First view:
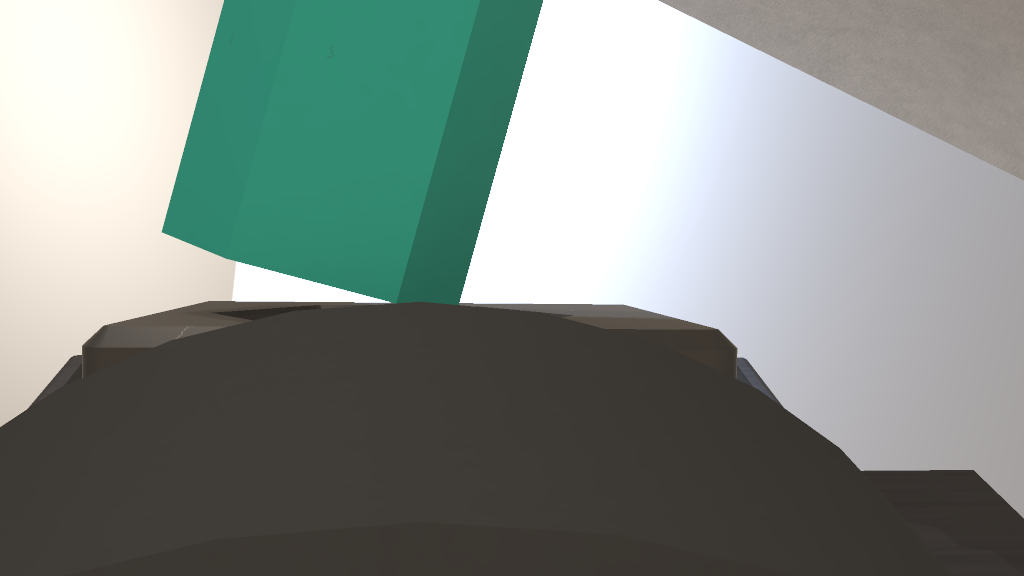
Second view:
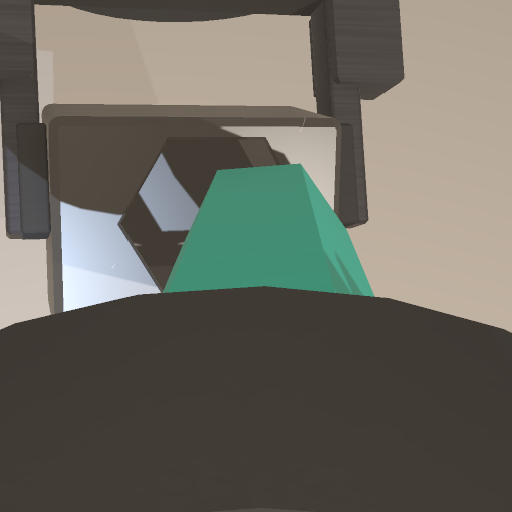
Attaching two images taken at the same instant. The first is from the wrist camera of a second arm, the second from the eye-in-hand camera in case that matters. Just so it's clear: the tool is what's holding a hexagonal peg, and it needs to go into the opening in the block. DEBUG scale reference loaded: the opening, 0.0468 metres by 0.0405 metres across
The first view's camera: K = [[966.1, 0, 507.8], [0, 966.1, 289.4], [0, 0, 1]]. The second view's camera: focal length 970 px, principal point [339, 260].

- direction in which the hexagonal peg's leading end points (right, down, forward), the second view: [-0.07, -0.22, 0.97]
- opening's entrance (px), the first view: [395, 314]

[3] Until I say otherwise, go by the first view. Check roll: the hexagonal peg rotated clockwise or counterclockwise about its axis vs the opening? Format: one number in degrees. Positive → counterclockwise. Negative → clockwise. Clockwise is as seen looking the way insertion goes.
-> 6
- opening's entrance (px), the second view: [216, 221]
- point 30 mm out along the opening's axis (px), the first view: [397, 88]
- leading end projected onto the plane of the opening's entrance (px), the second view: [260, 233]
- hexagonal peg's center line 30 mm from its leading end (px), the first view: [372, 59]
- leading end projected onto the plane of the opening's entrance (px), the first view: [313, 311]
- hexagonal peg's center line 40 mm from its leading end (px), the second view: [264, 275]

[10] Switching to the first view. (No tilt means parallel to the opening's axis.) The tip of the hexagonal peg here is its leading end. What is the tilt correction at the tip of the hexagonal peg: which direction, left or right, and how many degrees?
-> Right, 15°
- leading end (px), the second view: [265, 237]

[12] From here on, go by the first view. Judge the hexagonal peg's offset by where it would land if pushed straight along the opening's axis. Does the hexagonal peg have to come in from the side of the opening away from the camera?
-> Yes
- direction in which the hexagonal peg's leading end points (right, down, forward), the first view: [-0.27, 0.96, 0.02]
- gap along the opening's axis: 5 mm
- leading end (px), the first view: [313, 272]

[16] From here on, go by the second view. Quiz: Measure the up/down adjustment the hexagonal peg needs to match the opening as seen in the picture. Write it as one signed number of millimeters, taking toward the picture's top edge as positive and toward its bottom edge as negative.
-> +4 mm
